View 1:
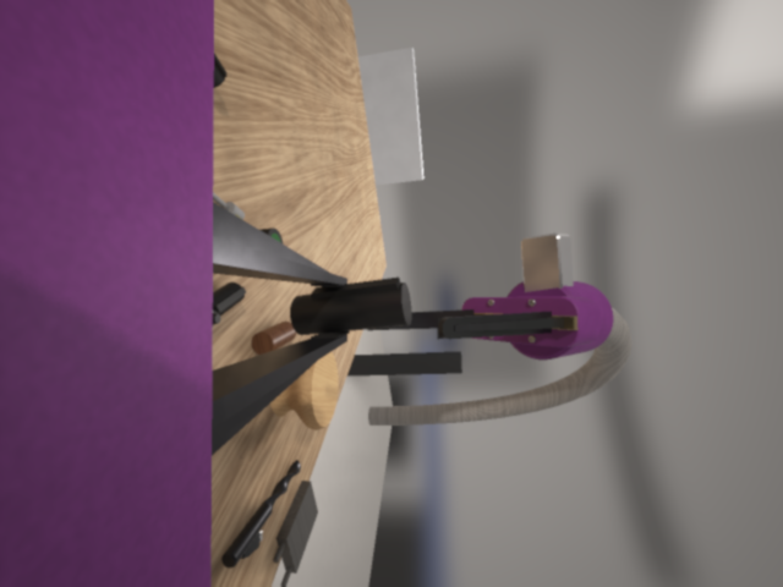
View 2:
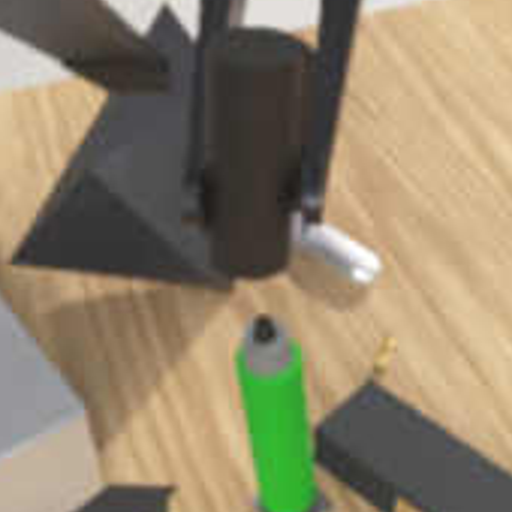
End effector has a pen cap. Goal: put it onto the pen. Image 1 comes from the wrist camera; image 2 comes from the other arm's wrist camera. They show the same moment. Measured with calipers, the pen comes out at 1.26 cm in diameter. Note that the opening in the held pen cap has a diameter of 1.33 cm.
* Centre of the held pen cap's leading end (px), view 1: [300, 315]
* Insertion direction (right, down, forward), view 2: [0.07, 0.72, 0.69]

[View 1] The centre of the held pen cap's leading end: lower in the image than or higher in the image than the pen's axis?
Higher

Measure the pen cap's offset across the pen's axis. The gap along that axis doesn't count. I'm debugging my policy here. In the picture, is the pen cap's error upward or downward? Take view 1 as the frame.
Upward
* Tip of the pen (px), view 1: [218, 319]
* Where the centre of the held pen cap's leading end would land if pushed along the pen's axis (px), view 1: [232, 315]
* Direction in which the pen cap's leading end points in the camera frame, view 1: [-0.96, 0.11, 0.24]

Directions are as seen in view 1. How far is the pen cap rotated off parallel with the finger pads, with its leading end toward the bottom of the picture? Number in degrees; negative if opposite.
6.3
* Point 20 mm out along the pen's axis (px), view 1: [264, 319]
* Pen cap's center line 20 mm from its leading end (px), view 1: [343, 310]

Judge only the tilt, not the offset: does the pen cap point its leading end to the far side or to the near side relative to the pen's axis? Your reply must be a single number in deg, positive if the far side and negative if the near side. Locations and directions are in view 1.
8.6

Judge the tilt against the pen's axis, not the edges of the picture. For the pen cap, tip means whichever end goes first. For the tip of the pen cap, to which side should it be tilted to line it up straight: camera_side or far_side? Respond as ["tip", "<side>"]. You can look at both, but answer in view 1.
["tip", "camera_side"]
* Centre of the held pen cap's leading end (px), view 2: [249, 256]
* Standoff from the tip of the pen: 30.9 mm

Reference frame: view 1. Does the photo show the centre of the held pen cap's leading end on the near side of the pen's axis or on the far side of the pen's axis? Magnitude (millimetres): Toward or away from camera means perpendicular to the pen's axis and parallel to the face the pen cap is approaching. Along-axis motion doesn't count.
9.8 mm to the far side

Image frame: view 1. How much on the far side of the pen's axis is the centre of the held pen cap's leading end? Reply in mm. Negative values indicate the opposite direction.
9.8

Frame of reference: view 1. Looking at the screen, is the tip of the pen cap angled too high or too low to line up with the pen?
Too low

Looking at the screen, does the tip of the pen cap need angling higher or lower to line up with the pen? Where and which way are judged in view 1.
Higher
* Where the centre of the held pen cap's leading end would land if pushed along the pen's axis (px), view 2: [264, 352]
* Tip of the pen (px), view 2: [263, 319]

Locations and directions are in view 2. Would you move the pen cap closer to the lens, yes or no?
No

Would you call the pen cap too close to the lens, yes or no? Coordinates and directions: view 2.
Yes

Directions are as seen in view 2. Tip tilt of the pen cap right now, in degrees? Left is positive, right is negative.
+7.7°
